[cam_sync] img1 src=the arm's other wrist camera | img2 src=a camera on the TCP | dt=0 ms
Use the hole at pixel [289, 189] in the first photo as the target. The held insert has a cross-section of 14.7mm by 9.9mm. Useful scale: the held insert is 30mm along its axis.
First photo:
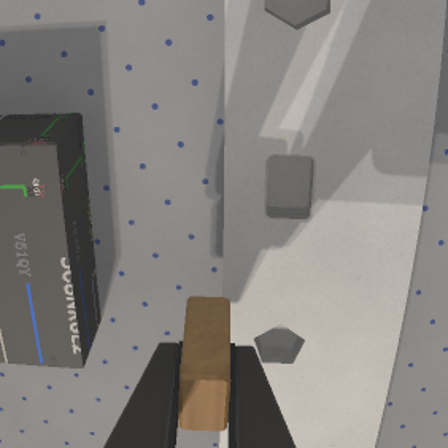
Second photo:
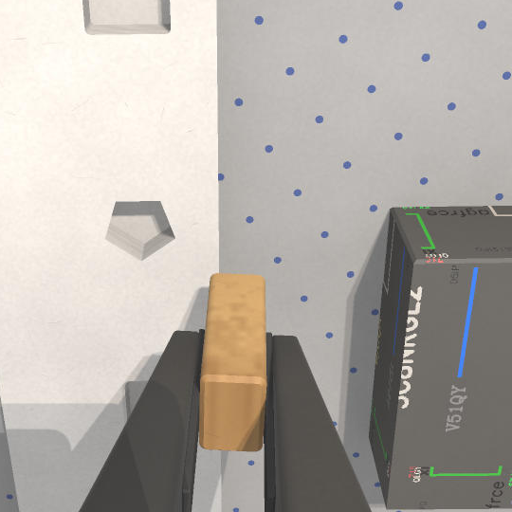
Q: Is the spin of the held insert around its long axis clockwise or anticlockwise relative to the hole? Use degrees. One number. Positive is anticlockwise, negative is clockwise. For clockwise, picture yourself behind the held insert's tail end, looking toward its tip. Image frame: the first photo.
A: -2

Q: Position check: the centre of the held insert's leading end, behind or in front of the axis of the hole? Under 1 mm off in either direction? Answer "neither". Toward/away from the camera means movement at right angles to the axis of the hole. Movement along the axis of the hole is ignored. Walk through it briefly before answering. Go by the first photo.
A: The first photo: tip at [207, 321], hole at [289, 189]
The second photo: tip at [236, 306], hole at [150, 411]
Let g be the gap along the axis, d the offset away from the first photo's camera, and s the offset to the right in the first photo
s ≈ -17.7 mm
In the first photo it looks 28.4 mm out along the axis: 0.39 g + 0.91 d + 0.15 s = 28.4
In the second photo it looks -20.1 mm out along the axis: 0.64 g - 0.76 d + 0.1 s = -20.1
Solving: g = 7.9 mm, d = 30.8 mm
Answer: behind

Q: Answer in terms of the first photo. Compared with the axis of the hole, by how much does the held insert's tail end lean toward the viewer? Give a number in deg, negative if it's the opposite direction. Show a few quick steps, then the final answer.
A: If it were straight, the held insert would be seen about 35° from end-on
It's seen about 34° from end-on
Its tail end leans 35 - 34 = 1° toward the viewer, so its tip points away from the viewer
Answer: +1
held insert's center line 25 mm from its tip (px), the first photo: [204, 390]
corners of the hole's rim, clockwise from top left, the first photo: [268, 156], [314, 158], [310, 220], [265, 219]
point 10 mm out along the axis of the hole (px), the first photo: [292, 208]
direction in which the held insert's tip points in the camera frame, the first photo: [0.05, -0.48, 0.88]
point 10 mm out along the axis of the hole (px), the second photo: [147, 445]
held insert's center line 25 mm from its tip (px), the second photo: [232, 396]
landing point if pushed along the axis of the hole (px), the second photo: [235, 284]
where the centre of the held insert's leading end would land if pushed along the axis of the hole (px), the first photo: [209, 303]

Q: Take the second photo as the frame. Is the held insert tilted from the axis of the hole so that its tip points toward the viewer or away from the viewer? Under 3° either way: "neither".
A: neither
